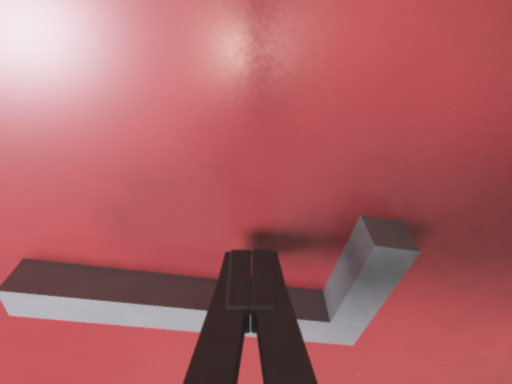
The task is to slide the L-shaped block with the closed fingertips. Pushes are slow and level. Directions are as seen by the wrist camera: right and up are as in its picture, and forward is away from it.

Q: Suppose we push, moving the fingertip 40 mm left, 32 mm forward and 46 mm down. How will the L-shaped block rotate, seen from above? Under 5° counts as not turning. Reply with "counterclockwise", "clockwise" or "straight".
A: counterclockwise

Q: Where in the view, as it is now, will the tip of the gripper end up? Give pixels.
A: [174, 336]
